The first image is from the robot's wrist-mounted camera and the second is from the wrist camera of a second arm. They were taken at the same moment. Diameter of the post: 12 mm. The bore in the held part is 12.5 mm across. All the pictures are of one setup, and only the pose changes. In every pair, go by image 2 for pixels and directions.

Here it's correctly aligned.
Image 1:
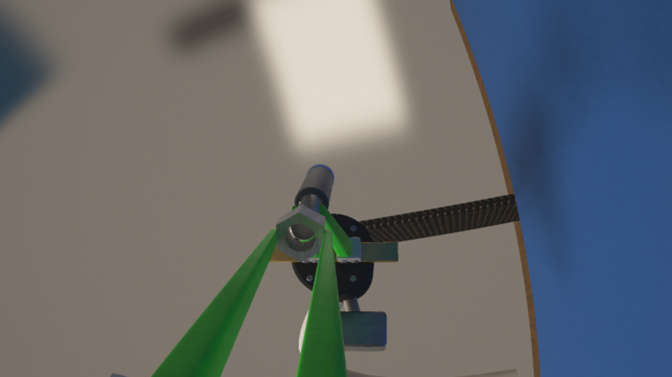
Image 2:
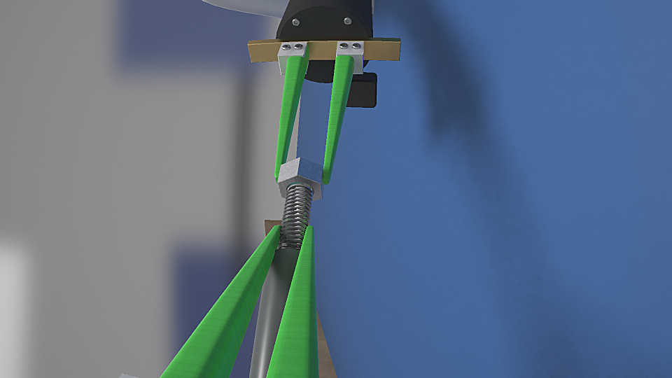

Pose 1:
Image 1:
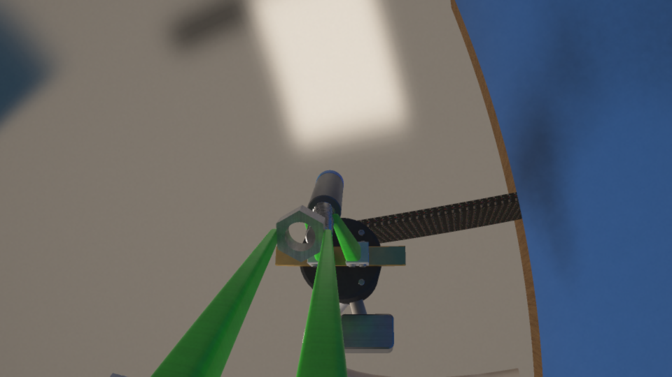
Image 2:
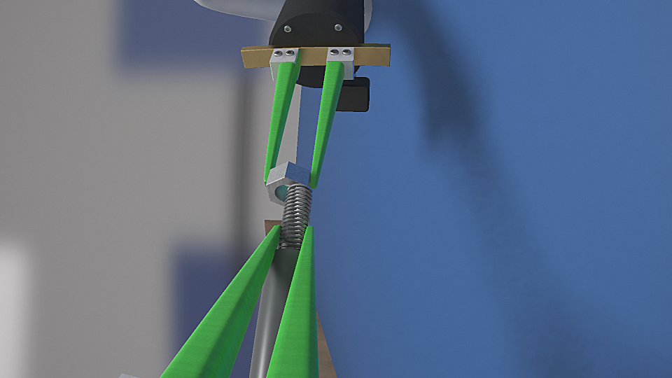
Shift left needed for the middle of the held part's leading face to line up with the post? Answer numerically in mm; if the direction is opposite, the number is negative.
-5
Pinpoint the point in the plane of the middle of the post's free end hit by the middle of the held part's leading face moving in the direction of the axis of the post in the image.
[287, 196]
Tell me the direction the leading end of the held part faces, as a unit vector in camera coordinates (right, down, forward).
[-0.08, 0.73, -0.68]

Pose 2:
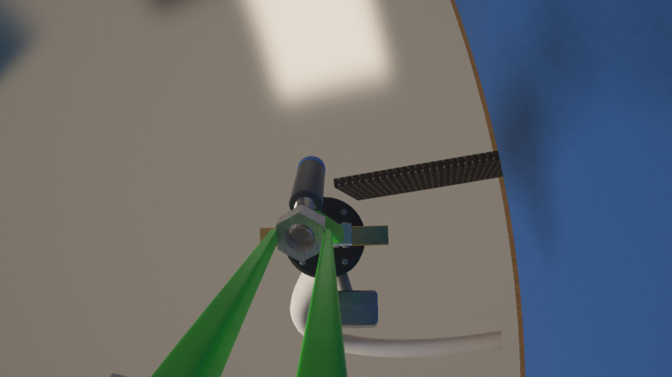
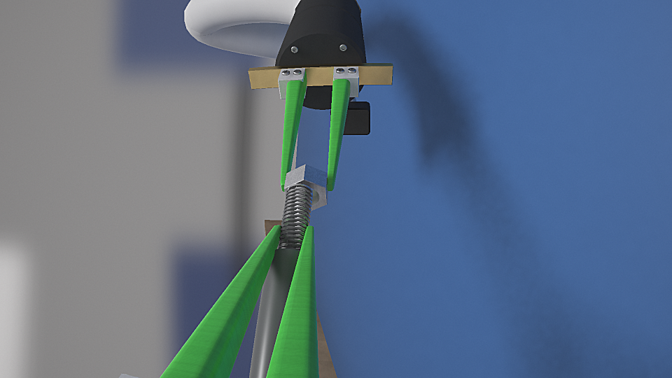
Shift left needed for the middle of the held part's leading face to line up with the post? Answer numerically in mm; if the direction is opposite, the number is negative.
3
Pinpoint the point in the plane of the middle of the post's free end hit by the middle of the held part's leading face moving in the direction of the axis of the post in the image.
[305, 199]
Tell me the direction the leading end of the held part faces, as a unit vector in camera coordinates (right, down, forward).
[-0.02, 0.71, -0.70]

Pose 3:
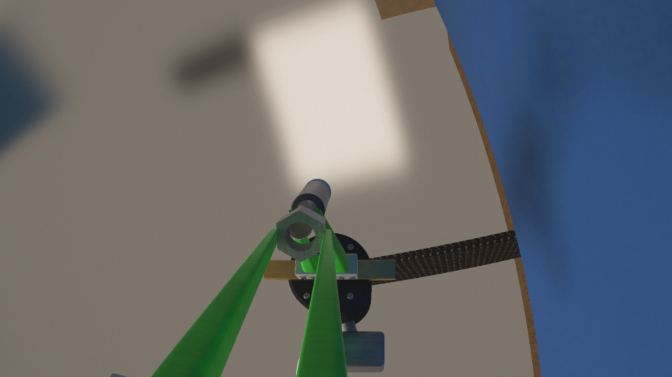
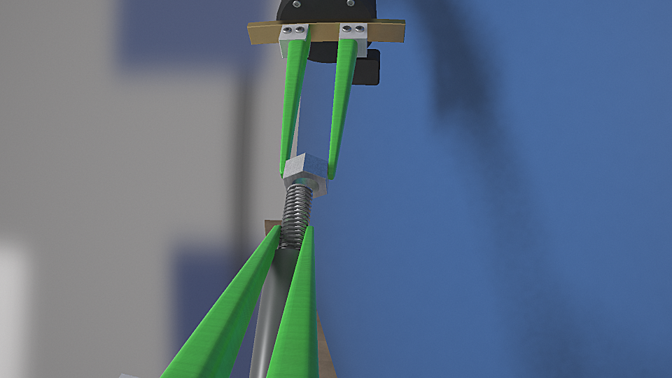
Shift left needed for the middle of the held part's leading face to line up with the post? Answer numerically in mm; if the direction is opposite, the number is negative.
2
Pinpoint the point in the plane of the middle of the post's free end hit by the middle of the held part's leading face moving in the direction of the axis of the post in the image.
[304, 190]
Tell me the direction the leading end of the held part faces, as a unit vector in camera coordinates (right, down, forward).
[-0.06, 0.80, -0.60]
